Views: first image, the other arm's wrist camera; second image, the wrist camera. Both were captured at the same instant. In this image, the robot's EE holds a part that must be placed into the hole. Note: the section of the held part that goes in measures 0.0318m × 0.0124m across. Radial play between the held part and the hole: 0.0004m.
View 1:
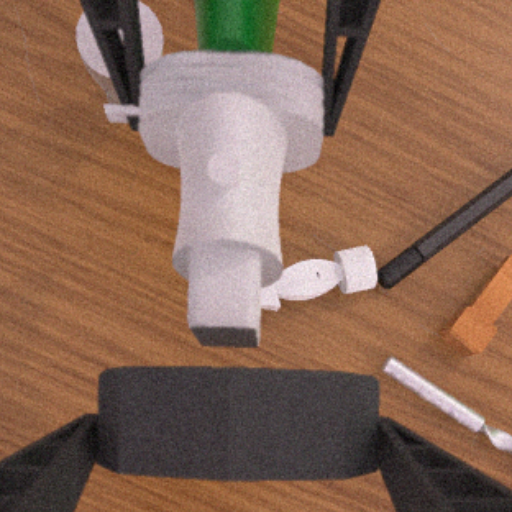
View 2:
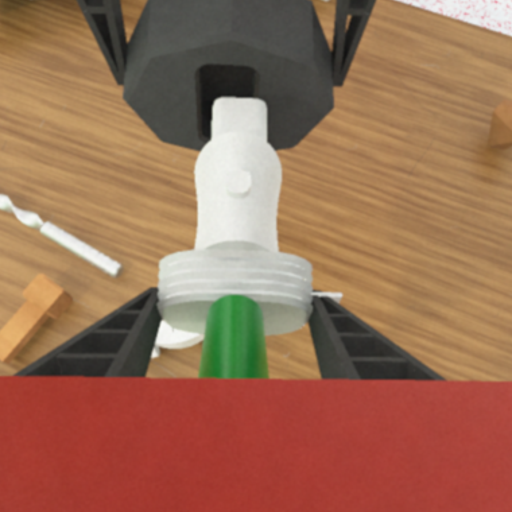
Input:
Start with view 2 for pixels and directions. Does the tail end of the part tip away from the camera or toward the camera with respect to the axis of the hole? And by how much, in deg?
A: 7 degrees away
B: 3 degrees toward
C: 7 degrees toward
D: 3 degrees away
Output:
D
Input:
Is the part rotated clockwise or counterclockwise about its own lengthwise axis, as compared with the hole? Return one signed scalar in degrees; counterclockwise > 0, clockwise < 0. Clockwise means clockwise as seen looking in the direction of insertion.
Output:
+1
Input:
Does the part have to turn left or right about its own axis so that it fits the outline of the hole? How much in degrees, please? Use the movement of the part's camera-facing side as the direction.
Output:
Right, 1 degree
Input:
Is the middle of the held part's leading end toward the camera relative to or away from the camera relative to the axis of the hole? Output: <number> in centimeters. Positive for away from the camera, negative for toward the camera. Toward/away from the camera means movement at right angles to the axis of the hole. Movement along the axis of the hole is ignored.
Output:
+0.01
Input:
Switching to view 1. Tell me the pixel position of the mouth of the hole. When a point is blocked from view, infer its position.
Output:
(242, 372)
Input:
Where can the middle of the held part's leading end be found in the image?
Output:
(226, 337)
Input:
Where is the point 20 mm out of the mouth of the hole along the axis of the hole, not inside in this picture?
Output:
(245, 267)
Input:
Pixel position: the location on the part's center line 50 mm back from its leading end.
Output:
(234, 81)
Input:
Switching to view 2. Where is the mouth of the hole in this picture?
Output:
(226, 108)
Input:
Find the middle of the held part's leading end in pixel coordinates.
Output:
(239, 131)
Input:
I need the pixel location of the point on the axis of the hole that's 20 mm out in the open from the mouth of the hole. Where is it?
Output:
(224, 178)
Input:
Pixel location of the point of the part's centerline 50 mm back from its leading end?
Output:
(234, 327)
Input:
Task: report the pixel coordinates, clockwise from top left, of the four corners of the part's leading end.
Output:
(214, 97), (266, 99), (260, 160), (217, 158)
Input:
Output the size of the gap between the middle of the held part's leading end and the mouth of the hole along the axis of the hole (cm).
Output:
0.65 cm
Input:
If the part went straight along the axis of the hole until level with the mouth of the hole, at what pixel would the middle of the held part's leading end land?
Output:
(240, 109)
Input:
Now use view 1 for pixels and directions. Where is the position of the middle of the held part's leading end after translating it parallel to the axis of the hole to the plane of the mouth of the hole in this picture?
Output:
(225, 372)
